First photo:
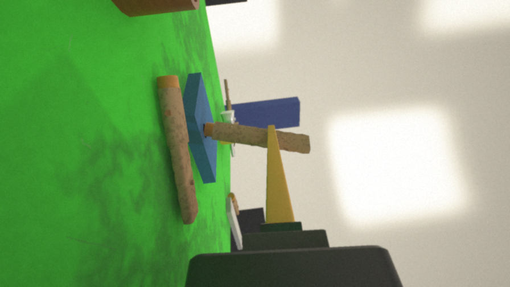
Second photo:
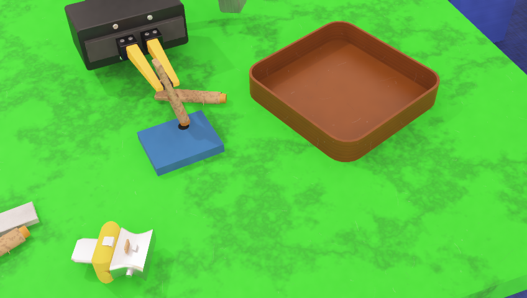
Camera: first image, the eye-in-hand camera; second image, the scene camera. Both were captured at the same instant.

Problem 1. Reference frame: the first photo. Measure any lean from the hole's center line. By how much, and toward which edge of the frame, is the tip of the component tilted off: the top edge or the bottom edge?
15.4° toward the top edge

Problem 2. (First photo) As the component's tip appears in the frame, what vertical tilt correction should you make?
Tip tilted down

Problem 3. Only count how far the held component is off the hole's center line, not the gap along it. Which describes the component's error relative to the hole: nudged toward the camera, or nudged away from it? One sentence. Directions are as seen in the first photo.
It's nudged toward the camera.

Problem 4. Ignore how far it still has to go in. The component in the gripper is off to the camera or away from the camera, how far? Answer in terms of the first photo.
To the camera, 3 mm.
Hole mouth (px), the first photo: (204, 130)
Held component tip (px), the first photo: (205, 129)
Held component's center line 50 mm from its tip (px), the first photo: (280, 140)
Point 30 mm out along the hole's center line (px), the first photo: (249, 125)
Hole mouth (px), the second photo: (183, 126)
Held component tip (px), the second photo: (185, 122)
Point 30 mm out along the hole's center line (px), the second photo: (179, 101)
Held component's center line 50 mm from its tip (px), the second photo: (164, 79)
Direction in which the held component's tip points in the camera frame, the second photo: [0.28, 0.72, 0.64]
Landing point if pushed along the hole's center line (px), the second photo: (185, 123)
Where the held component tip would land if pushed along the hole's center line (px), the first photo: (203, 129)
